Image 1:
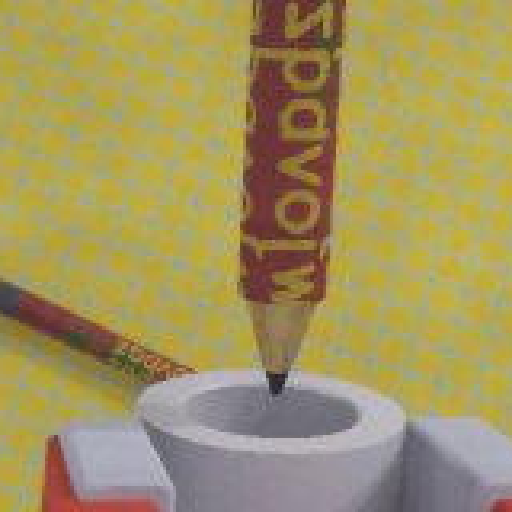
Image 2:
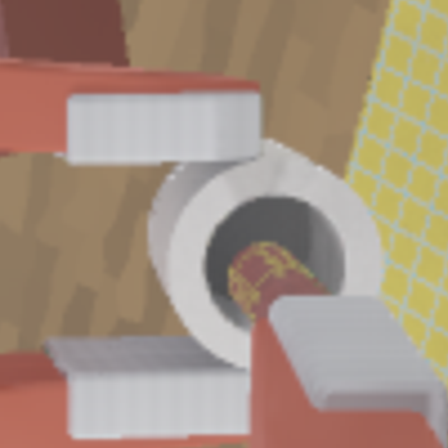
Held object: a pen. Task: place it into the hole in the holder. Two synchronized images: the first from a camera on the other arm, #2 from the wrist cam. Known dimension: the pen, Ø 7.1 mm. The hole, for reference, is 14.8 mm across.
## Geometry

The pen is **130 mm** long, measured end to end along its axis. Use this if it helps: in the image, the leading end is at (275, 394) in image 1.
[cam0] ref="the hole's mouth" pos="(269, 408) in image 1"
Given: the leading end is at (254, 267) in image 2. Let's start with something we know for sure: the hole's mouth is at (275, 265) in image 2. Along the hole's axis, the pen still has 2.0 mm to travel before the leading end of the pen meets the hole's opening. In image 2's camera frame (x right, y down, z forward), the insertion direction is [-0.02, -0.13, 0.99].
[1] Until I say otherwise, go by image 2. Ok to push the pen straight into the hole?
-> Yes. It's lined up and straight, so push it straight in.
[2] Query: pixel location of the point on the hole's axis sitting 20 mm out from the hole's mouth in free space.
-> (301, 291)
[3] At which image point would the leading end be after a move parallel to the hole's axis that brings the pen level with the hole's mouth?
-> (251, 265)
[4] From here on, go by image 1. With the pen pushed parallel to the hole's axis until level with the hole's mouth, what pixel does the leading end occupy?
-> (274, 417)
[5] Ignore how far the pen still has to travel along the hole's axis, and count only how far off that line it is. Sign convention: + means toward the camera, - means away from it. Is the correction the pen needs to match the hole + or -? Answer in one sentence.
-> The correction is -.
